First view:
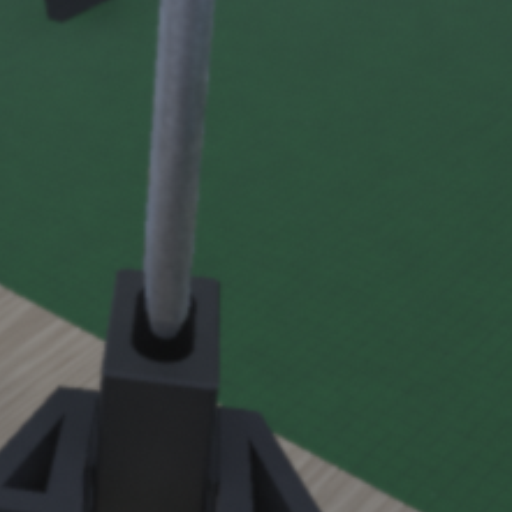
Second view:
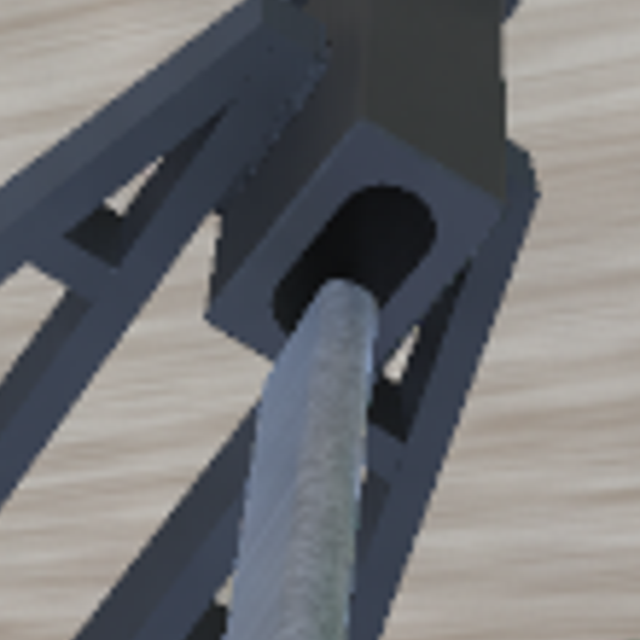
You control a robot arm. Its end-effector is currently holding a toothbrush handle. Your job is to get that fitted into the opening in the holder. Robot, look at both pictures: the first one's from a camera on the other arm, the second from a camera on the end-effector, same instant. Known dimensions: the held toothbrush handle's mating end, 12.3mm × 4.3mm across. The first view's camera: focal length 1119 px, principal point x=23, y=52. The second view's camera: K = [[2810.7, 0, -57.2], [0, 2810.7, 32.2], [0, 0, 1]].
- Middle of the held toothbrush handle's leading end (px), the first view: x=162, y=316
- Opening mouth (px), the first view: x=164, y=321
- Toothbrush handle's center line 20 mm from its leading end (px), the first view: x=174, y=163
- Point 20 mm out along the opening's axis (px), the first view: x=177, y=171
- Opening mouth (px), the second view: x=353, y=267
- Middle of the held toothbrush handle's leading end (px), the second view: x=322, y=319
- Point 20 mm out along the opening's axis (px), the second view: x=341, y=423
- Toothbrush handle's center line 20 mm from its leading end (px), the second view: x=302, y=485
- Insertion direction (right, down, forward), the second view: [0.17, -0.44, 0.88]
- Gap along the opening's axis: 3.0 mm
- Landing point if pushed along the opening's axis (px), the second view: x=324, y=297
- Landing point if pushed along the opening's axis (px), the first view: x=161, y=338
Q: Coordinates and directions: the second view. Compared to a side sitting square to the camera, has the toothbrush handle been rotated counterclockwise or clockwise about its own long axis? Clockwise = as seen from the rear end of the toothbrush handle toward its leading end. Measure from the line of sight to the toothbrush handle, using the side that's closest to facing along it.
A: Clockwise
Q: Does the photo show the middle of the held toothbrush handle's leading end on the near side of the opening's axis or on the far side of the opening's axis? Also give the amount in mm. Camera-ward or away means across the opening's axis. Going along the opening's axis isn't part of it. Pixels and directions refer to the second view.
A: Far side, 2.7 mm
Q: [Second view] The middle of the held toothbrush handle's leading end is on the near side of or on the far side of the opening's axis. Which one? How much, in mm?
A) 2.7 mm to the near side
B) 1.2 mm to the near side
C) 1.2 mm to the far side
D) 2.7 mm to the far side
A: D
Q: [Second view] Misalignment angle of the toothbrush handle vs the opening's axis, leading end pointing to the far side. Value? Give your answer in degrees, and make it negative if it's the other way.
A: -1
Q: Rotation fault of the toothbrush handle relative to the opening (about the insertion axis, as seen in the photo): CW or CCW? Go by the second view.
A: CCW
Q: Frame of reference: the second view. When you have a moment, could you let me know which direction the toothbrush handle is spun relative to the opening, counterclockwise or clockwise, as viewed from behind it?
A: Counterclockwise
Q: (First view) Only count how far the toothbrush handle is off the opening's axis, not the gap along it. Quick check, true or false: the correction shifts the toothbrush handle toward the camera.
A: False
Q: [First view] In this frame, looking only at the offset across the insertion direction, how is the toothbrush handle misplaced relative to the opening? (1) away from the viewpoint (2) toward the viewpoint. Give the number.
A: 2
